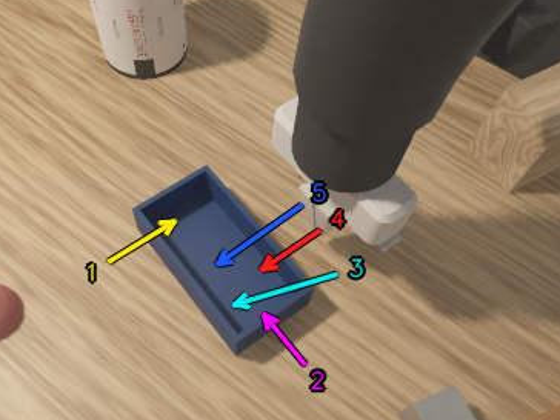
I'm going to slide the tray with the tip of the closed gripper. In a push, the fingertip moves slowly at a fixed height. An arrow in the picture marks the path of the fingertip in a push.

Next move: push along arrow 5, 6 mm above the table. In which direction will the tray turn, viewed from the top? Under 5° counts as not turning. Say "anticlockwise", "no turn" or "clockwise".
no turn
